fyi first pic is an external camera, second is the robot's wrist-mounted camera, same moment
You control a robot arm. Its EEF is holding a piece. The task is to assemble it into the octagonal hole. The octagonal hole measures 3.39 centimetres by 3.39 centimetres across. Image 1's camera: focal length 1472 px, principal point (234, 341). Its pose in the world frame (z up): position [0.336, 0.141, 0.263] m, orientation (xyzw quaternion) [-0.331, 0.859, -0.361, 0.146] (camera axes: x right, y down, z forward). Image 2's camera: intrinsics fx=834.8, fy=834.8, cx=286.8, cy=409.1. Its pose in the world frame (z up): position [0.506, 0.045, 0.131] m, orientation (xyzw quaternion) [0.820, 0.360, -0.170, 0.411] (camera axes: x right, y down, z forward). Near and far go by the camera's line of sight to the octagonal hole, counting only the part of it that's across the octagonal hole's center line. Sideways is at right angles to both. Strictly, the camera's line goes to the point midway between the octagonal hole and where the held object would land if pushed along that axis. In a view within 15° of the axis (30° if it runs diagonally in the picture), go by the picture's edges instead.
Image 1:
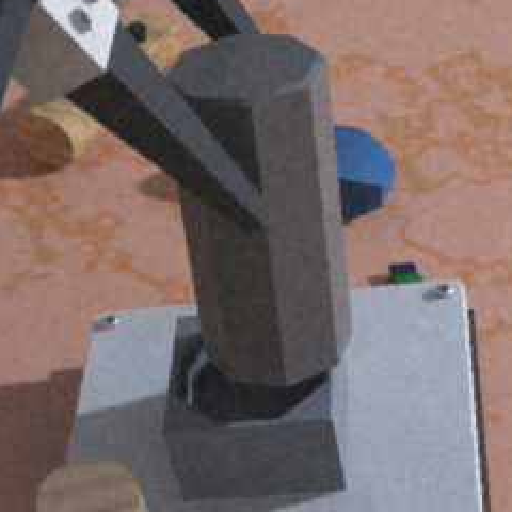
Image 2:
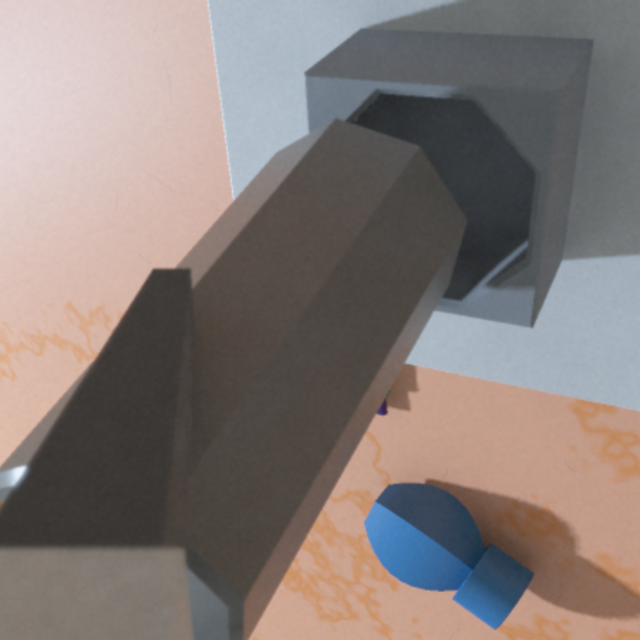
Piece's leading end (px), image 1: (279, 346)
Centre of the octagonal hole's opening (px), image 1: (250, 365)
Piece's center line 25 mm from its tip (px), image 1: (267, 254)
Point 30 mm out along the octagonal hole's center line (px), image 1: (227, 268)
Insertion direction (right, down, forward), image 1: [0.18, 0.71, 0.68]
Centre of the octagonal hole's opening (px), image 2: (421, 206)
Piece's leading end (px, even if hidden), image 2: (366, 214)
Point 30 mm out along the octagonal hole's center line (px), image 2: (350, 302)
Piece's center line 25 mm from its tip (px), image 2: (296, 314)
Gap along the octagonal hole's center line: 4.9 mm
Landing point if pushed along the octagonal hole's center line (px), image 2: (377, 201)
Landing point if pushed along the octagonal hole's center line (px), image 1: (282, 361)
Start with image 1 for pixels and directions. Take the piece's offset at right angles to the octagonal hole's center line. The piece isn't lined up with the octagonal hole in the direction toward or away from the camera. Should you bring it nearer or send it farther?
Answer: Farther
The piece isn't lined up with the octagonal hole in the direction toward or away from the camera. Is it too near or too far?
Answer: Too near
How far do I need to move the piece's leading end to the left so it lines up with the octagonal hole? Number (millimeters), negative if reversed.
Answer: 7.4
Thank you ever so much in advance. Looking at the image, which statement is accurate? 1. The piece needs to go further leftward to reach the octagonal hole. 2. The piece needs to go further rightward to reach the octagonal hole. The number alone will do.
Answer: 1
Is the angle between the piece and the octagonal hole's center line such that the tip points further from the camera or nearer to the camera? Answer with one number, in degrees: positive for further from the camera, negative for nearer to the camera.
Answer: -8
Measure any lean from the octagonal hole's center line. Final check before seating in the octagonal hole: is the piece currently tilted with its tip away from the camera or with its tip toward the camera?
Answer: It is tilted with its tip 8° toward the camera.
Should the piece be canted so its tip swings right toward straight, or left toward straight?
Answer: Right
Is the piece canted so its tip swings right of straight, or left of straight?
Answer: Left
